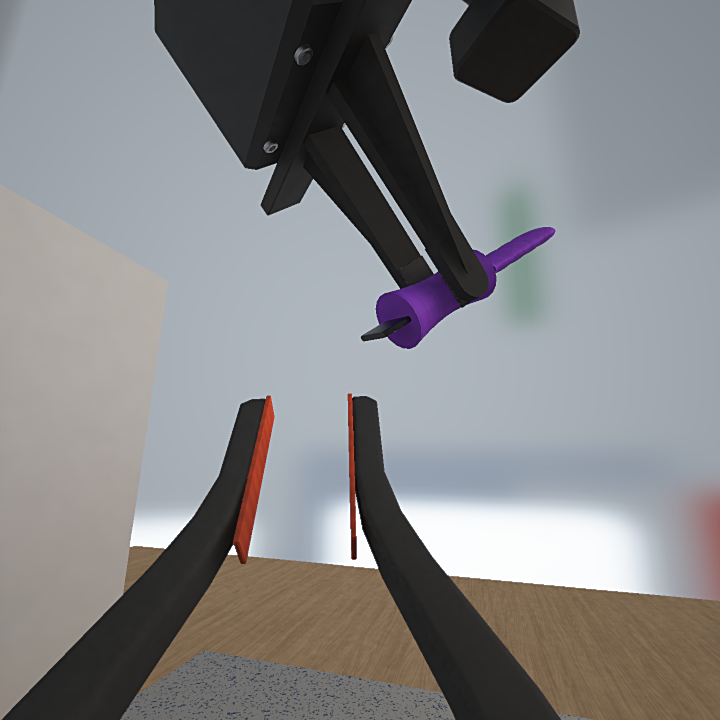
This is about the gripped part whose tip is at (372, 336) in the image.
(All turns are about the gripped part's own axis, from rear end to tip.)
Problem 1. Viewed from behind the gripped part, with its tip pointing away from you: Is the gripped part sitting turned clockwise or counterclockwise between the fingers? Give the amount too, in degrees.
11 deg counterclockwise
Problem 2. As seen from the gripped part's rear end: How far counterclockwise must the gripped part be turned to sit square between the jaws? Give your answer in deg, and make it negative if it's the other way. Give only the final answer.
-11
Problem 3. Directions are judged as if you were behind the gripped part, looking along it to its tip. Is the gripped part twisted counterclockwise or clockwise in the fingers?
Counterclockwise
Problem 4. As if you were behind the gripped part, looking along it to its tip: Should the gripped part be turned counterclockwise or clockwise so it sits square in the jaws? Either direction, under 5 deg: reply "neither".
Clockwise
